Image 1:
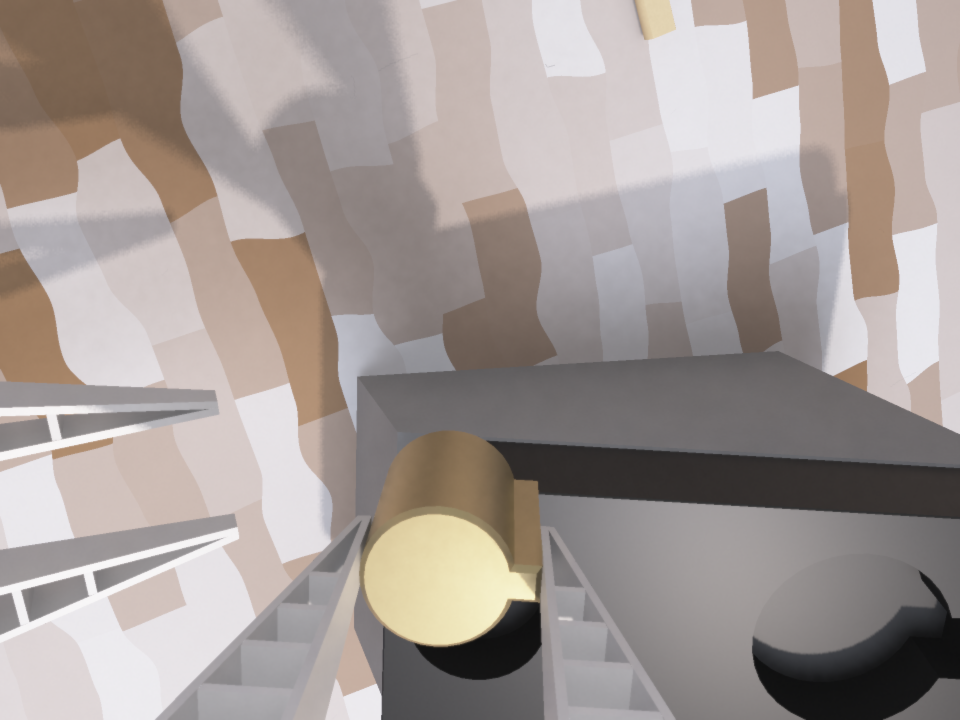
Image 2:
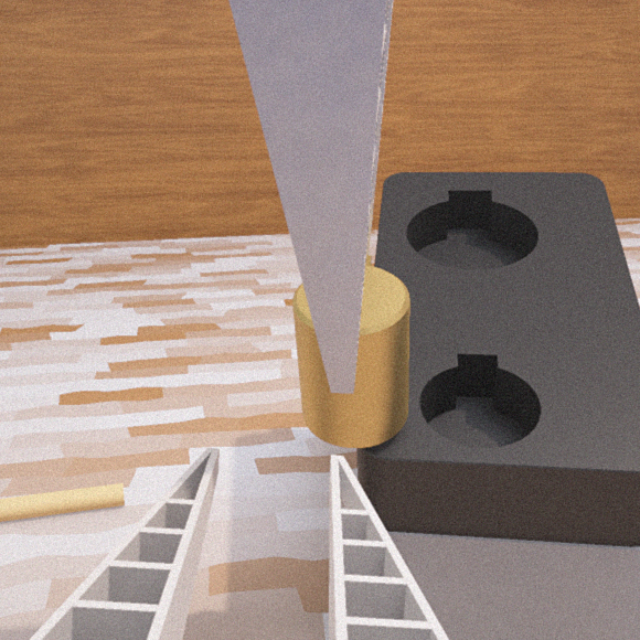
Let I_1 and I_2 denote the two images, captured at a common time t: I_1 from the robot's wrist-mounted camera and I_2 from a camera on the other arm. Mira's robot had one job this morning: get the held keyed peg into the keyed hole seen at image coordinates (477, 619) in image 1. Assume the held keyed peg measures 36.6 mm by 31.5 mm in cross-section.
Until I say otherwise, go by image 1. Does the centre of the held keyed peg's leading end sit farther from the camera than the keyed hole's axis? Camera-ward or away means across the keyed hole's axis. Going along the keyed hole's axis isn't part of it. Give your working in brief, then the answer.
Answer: Image 1: leading end at (450, 489), keyed hole at (477, 619)
Image 2: leading end at (355, 411), keyed hole at (479, 404)
Let g be the gap along the axis, d the offset away from image 1's camera, and s the offset to the right in image 1
s ≈ -9.8 mm
In image 1 it looks -29.9 mm out along the axis: 0.53 g + 0.85 d + 0.03 s = -29.9
In image 2 it looks -6.1 mm out along the axis: 0.72 g + 0.03 d + 0.69 s = -6.1
Solving: g = 2.4 mm, d = -36.3 mm
So: no
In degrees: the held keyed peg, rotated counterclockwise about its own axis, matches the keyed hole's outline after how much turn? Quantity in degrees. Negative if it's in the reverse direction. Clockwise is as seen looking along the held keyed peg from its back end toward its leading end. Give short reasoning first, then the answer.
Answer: Across its leading end, its midline runs from (380, 485) to (520, 493)
Matched to the keyed hole, that would run from (380, 485) to (520, 493)
So it's rolled about 0°
So: 0
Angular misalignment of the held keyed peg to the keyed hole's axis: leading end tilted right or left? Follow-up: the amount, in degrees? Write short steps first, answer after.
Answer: Leading end at (450, 489)
30 mm back along its center line: (441, 548)
If it were straight, that would be at (441, 548)
The difference has a component of 0.0 px left
At about 4.71 px/mm, that's 0.0 / 4.71 = 0.0 mm
Its back end leans asin(0.0 / 30) = 0° that way
So: 0 deg
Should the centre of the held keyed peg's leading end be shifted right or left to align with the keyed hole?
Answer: right
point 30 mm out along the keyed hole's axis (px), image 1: (472, 692)
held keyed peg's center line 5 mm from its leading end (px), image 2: (354, 399)
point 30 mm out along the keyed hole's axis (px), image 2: (486, 326)
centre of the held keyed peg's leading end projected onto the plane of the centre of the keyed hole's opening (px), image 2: (355, 417)
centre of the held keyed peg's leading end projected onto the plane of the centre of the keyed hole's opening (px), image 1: (451, 485)
